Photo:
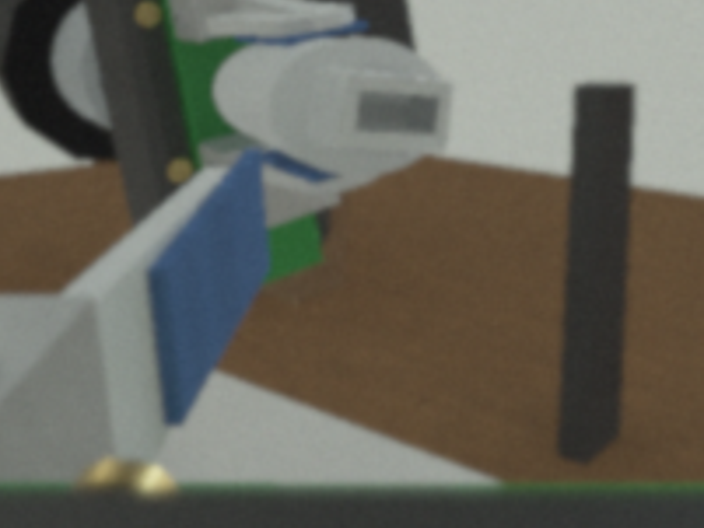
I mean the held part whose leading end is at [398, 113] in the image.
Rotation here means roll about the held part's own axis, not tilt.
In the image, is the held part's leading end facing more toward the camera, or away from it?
toward
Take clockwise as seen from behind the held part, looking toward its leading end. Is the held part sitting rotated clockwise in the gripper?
no
